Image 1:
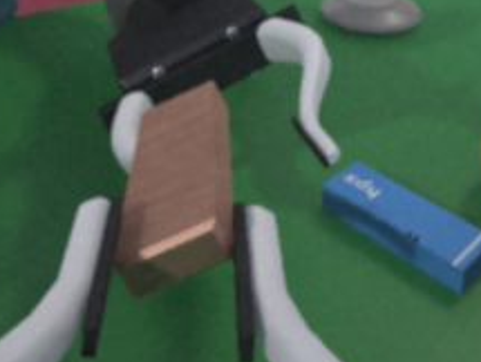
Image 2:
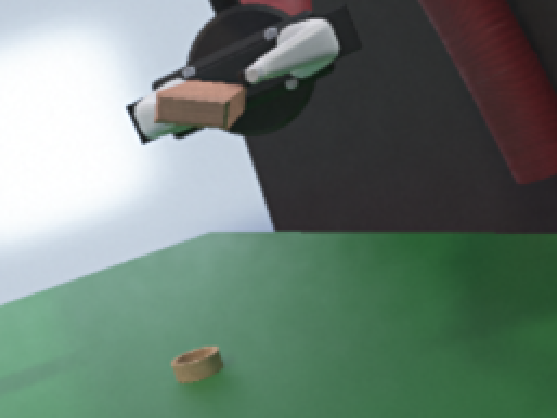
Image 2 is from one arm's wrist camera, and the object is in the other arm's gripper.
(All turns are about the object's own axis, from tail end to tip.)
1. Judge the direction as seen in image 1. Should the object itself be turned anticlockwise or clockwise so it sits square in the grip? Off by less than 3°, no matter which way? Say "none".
clockwise
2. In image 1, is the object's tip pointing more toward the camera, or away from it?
away
